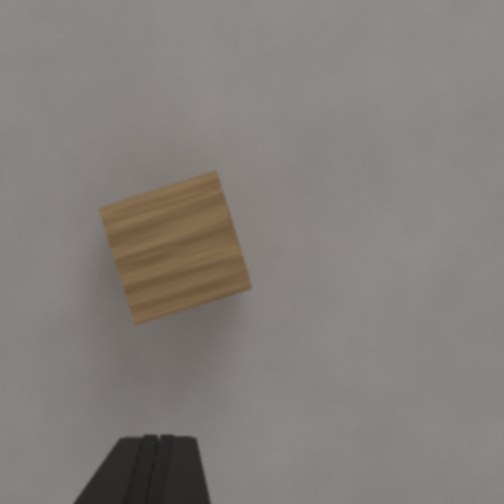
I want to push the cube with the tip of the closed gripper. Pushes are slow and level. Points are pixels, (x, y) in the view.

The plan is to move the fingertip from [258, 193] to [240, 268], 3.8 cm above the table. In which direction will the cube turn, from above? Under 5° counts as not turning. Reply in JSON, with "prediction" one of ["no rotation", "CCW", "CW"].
{"prediction": "CW"}

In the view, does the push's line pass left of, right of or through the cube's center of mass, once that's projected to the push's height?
Right of it

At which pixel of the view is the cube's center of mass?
[178, 242]
